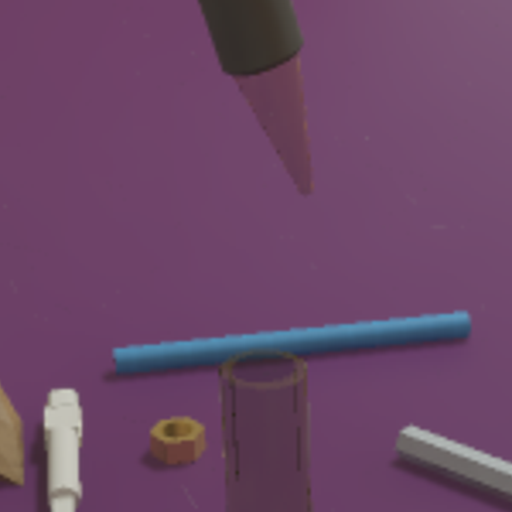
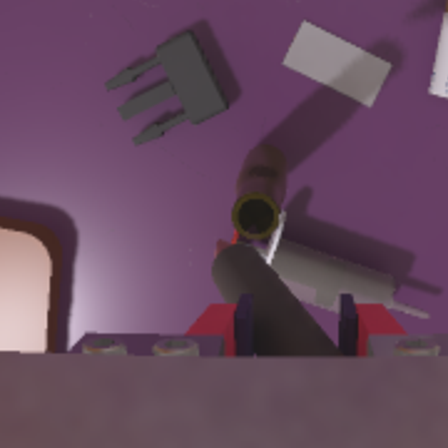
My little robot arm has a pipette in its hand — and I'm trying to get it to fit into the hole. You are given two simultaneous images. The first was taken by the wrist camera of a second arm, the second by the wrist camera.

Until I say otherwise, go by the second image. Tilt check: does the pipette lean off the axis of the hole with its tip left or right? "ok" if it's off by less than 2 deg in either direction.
left
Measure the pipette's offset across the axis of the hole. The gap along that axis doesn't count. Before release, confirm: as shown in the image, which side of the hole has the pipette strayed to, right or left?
Left
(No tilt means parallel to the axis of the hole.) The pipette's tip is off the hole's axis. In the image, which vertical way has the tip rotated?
Up
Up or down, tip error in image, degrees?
Up 2°
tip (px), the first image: (307, 192)
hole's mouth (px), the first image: (263, 367)
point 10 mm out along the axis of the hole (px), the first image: (260, 310)
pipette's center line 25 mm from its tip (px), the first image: (253, 28)
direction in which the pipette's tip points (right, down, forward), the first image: [0.31, 0.77, 0.55]
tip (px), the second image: (219, 243)
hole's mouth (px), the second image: (255, 216)
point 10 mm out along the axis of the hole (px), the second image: (254, 224)
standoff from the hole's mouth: 28.3 mm
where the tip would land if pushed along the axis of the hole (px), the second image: (228, 216)
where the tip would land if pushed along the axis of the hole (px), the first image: (311, 363)
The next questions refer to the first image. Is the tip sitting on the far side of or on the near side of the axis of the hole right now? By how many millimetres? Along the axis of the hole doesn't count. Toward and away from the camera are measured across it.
far side, 0.8 mm
